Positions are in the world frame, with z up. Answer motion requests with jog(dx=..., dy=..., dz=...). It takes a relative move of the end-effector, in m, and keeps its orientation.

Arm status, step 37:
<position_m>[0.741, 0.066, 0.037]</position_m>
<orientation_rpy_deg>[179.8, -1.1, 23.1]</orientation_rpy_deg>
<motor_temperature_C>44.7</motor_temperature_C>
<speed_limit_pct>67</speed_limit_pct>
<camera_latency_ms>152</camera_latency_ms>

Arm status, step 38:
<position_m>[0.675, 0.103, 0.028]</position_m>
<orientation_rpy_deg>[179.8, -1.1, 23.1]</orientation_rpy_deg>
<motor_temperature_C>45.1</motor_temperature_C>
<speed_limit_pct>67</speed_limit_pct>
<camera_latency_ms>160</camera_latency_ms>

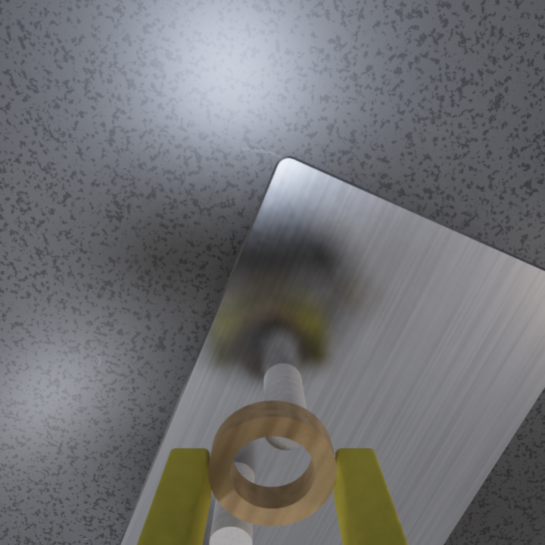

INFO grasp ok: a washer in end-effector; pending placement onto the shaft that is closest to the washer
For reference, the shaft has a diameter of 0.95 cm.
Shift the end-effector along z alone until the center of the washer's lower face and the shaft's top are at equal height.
jog(dx=0.000, dy=0.000, dz=-0.004)
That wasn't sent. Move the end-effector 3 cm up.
jog(dx=0.000, dy=0.000, dz=0.030)
